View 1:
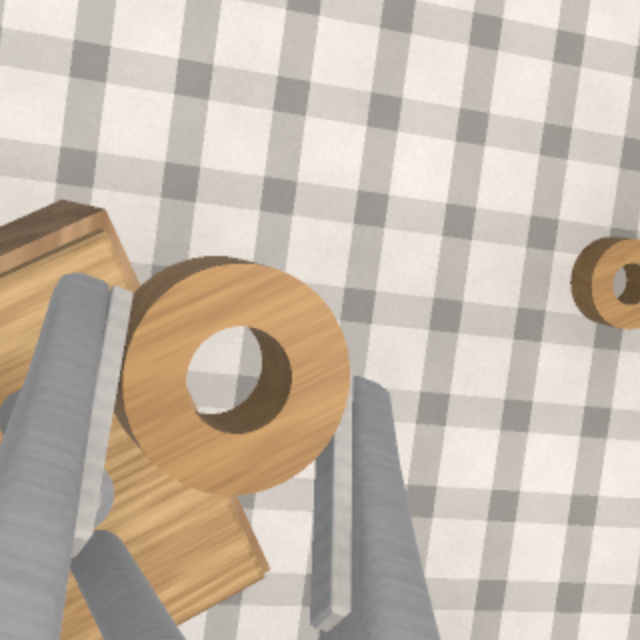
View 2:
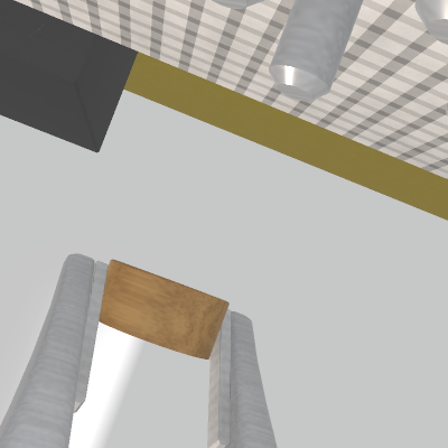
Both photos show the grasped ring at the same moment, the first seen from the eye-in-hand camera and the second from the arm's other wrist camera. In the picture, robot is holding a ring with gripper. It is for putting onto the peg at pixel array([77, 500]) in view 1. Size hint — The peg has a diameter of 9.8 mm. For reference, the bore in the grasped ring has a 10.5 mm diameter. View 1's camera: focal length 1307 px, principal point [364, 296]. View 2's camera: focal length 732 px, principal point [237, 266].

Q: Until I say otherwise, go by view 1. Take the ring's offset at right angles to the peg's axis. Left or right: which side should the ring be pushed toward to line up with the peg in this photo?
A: left

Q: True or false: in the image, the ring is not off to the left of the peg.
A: True

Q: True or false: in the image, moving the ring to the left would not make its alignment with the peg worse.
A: True

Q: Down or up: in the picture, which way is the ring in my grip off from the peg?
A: up

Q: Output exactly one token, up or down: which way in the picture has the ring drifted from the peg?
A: up

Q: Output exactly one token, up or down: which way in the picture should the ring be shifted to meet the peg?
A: down
